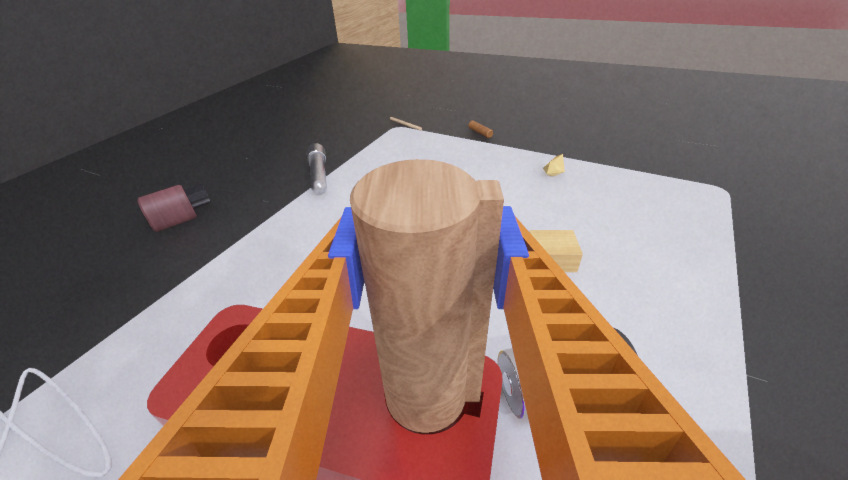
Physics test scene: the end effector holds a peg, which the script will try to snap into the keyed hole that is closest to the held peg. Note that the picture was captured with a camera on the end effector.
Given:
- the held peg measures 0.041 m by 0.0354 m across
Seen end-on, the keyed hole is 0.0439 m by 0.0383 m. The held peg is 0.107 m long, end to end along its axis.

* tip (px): (425, 393)
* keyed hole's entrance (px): (426, 391)
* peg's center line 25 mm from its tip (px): (423, 361)
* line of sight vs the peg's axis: 28.9°
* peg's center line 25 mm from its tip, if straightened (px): (423, 361)
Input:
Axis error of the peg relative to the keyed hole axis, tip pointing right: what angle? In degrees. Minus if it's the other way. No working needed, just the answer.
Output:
-0.3
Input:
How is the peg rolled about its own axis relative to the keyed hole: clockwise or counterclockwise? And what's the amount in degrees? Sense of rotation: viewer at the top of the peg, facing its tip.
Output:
14.8° counterclockwise
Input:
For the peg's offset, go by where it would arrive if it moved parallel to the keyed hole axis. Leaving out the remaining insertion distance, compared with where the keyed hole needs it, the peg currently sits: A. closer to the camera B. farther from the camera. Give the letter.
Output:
A
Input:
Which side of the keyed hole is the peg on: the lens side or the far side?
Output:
the lens side
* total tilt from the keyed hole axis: 0.3°
